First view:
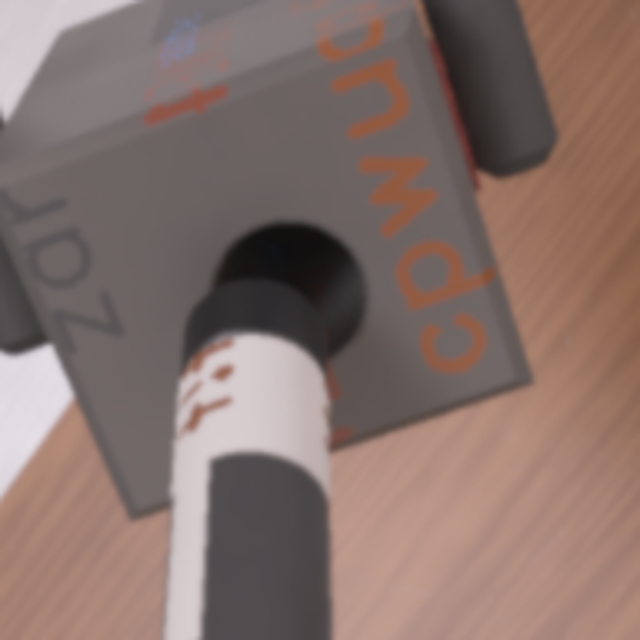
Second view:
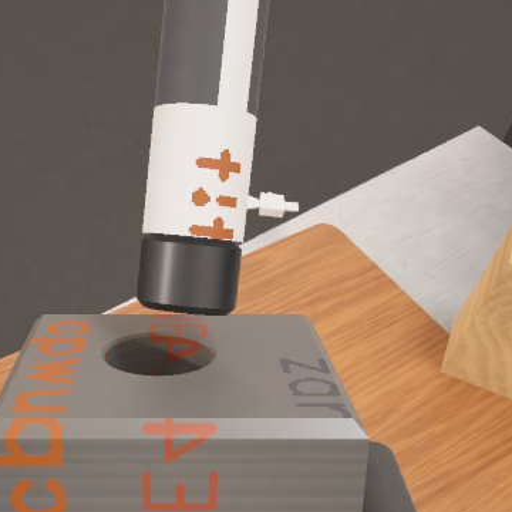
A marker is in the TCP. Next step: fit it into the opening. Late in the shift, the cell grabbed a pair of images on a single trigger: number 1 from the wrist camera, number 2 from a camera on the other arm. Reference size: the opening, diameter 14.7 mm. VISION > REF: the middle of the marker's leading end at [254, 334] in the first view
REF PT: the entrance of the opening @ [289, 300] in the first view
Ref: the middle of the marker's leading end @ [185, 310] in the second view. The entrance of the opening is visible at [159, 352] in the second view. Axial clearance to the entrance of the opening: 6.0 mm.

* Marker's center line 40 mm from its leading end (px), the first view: [247, 637]
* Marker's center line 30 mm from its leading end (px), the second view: [208, 78]
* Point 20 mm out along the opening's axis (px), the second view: [158, 205]
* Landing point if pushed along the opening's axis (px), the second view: [184, 351]
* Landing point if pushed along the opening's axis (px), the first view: [255, 313]

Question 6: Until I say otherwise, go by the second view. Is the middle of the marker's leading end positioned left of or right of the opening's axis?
Right

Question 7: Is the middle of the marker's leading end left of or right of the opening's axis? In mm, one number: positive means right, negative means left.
3.5

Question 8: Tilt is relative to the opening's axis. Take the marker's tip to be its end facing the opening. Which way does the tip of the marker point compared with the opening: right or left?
Left

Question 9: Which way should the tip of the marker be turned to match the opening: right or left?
Right

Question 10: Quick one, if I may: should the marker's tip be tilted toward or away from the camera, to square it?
Away

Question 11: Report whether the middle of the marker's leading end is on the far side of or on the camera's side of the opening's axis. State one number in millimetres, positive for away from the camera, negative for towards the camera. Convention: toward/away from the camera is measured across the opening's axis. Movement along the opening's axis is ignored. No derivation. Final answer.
0.2
